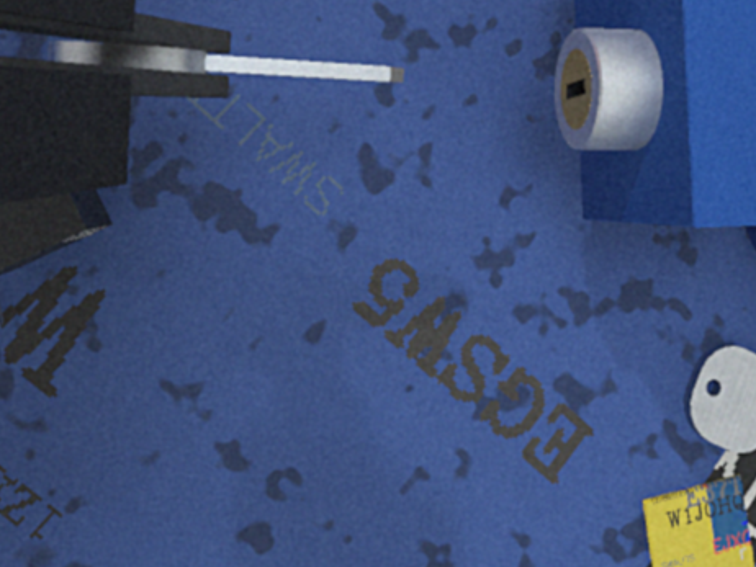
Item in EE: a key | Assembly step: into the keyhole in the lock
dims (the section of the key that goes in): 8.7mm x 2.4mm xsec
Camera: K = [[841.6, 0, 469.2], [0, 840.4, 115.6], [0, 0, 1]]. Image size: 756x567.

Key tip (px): (402, 75)
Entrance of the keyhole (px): (575, 89)
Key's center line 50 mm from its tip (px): (84, 56)
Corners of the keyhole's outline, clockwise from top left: (565, 84), (585, 77), (585, 94), (566, 99)
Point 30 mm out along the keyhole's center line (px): (411, 88)
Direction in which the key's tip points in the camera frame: [0.95, 0.05, 0.30]
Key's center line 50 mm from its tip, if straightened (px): (86, 71)
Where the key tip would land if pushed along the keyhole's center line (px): (572, 77)

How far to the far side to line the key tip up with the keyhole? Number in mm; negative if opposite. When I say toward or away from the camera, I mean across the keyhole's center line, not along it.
-2

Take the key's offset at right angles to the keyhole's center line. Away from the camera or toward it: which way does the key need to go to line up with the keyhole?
toward

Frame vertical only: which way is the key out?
Toward the top

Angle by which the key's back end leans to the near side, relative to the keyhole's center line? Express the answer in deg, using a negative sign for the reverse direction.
2

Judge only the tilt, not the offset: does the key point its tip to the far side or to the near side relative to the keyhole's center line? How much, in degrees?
Far side, 2°

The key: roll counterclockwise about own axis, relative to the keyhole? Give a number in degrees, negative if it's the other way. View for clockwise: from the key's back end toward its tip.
-7

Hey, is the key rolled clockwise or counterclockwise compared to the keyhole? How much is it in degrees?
Clockwise, 7°

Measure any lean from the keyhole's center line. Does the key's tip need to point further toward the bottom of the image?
No

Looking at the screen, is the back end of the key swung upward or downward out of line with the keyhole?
upward
